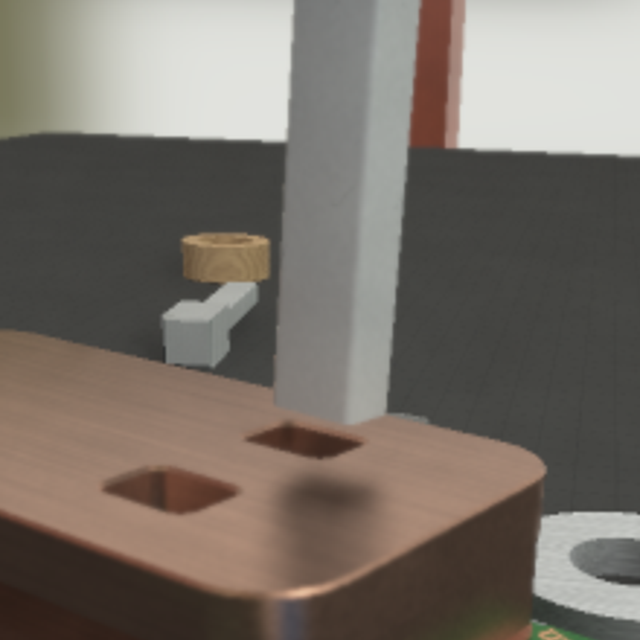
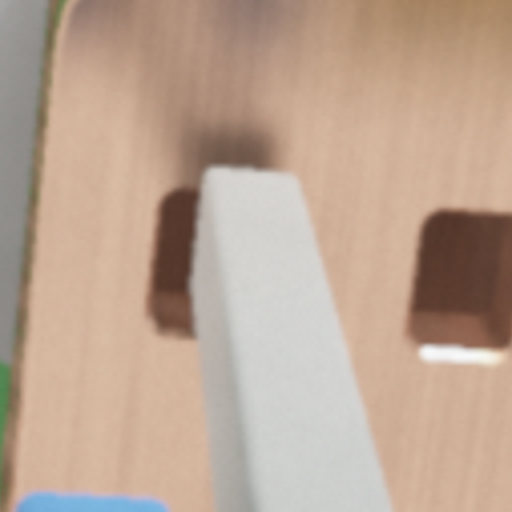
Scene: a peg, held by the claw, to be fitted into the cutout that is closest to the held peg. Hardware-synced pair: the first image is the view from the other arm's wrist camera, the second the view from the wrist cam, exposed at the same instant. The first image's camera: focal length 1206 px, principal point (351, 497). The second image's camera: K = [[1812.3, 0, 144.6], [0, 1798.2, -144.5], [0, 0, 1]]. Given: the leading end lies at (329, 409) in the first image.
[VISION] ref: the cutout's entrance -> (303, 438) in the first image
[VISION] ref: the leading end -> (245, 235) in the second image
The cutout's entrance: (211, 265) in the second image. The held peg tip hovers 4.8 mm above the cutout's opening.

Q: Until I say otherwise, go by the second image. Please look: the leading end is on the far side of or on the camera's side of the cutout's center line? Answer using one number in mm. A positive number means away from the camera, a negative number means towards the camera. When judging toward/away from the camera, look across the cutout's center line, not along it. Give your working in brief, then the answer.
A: The second image: leading end at (245, 235), cutout at (211, 265)
The first image: leading end at (329, 409), cutout at (303, 438)
Let g be the gap along the axis, d the offset away from the second image's camera, and s the offset to the right in the second image
s ≈ 3.2 mm
In the second image it looks -1.7 mm out along the axis: 0.43 g + 0.9 d - 0.02 s = -1.7
In the first image it looks 3.3 mm out along the axis: 0.95 g + 0.1 d - 0.29 s = 3.3
Solving: g = 4.9 mm, d = -4.2 mm
Answer: -4.2
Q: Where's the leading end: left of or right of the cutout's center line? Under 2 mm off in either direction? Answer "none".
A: right
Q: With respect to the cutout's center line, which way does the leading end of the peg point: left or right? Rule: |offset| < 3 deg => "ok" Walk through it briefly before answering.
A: Leading end at (245, 235)
30 mm back along its center line: (279, 418)
If it were straight, that would be at (299, 431)
The difference has a component of 16.7 px left
At about 16.03 px/mm, that's 16.7 / 16.03 = 1.0 mm
Its tail end leans asin(1.0 / 30) = 2° that way, so its leading end points right
Answer: ok
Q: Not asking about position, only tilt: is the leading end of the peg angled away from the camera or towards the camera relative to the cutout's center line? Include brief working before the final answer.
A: Leading end at (245, 235)
30 mm back along its center line: (279, 418)
If it were straight, that would be at (299, 431)
The difference has a component of 16.6 px towards the camera
At about 14.46 px/mm, that's 16.6 / 14.46 = 1.1 mm
Its tail end leans asin(1.1 / 30) = 2° that way, so its leading end points away from the camera
Answer: away
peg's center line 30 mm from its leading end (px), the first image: (348, 124)
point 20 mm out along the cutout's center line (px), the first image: (305, 263)
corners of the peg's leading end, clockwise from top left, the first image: (269, 404), (311, 393), (389, 413), (348, 426)
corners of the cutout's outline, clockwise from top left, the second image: (164, 191), (275, 199), (257, 339), (148, 331)
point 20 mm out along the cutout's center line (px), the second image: (238, 385)
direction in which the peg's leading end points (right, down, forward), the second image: [-0.02, -0.17, 0.98]
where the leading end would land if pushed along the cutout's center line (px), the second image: (238, 211)
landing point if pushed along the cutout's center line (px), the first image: (328, 450)
